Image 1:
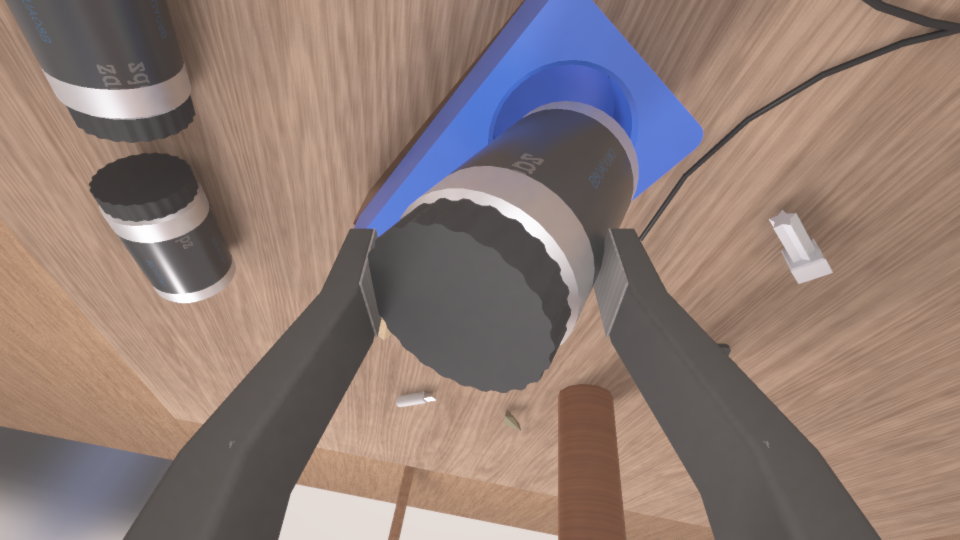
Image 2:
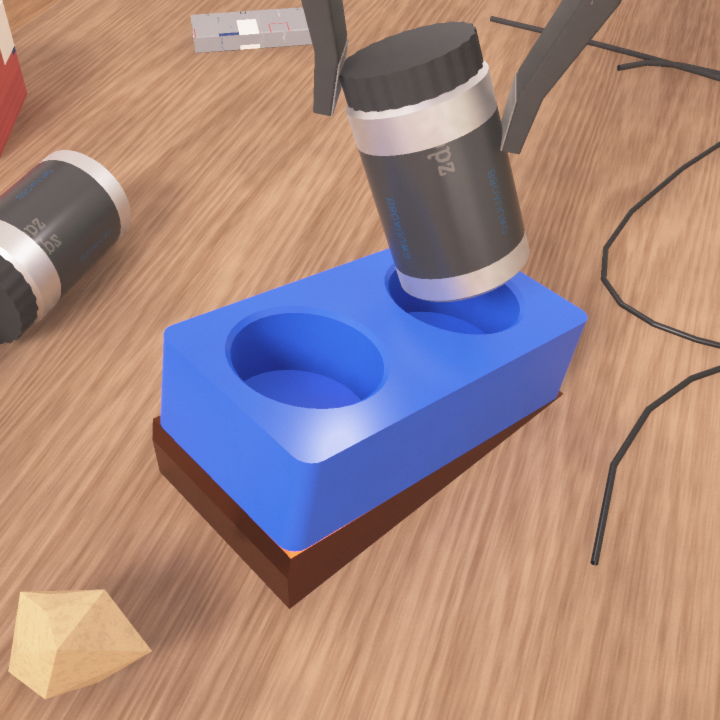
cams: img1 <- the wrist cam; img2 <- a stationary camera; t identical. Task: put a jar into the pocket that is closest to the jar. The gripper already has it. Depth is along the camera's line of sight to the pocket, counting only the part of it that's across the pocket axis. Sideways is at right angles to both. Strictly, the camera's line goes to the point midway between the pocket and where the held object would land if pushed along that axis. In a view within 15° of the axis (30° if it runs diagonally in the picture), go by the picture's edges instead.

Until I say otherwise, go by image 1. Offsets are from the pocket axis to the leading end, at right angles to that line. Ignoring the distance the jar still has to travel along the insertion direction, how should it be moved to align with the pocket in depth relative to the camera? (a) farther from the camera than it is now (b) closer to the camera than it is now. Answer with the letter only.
b
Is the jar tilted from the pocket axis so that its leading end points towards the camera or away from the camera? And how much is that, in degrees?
Away, 13°
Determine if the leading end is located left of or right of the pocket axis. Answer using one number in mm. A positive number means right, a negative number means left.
-2.1
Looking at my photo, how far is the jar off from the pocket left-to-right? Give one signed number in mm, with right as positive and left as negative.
-2.1 mm
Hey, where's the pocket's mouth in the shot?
(562, 141)
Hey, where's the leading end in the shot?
(567, 171)
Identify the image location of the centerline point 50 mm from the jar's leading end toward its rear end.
(517, 233)
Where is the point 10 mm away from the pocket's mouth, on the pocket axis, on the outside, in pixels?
(566, 151)
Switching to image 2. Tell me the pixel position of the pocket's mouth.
(455, 291)
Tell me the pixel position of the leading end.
(464, 268)
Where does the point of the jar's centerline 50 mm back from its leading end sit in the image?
(434, 154)
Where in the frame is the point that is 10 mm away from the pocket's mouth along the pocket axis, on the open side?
(460, 271)
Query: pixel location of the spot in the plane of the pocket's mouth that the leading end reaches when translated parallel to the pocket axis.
(456, 299)
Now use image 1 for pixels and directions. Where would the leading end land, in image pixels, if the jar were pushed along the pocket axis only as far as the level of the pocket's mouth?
(561, 154)
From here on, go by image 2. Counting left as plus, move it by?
1.2 mm
